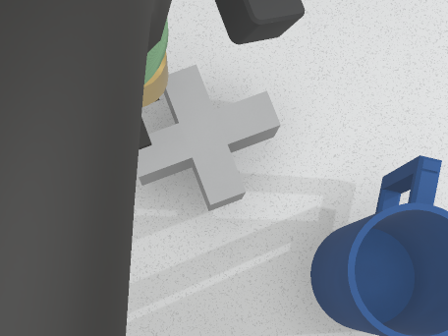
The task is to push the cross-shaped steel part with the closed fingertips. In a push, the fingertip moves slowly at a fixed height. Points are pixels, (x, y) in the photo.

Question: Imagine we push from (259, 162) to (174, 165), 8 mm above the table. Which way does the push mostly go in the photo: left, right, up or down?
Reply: left

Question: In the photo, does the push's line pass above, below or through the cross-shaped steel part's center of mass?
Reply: Below it

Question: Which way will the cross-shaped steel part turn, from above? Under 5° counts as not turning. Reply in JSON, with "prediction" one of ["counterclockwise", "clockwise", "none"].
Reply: {"prediction": "clockwise"}
